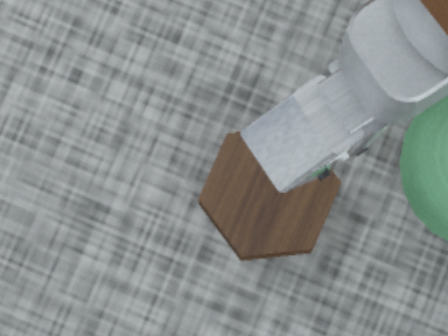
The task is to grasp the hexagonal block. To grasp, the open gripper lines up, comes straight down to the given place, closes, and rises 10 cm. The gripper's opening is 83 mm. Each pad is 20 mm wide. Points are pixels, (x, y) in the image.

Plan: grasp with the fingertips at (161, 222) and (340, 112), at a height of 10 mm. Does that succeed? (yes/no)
yes
